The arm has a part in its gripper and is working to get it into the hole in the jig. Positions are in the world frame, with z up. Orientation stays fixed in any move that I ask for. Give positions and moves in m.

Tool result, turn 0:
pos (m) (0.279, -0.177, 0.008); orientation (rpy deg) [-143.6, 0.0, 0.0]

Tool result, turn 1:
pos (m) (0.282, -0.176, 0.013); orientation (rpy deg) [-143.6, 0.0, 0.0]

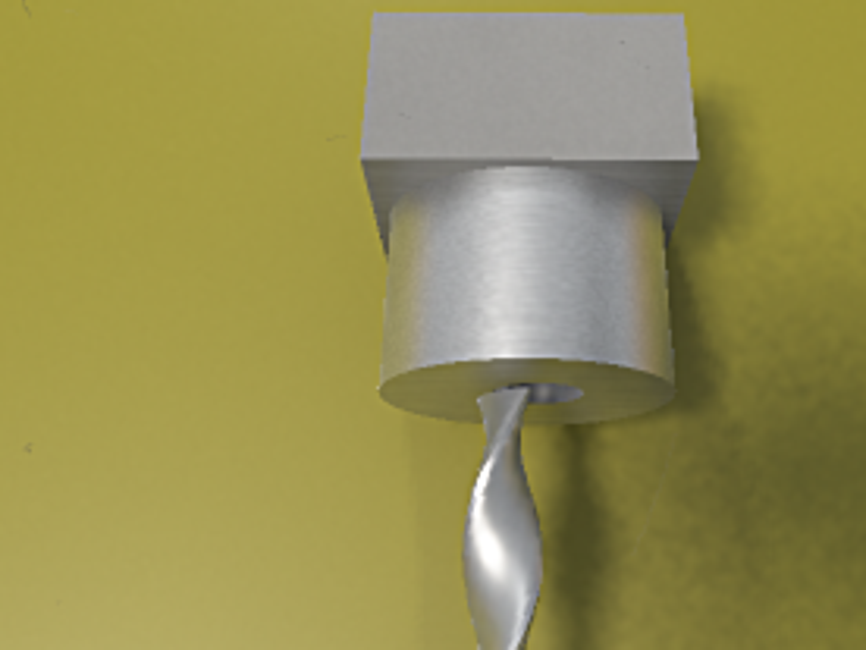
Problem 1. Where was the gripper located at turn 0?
(0.279, -0.177, 0.008)

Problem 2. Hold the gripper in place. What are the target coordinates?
(0.282, -0.176, 0.013)
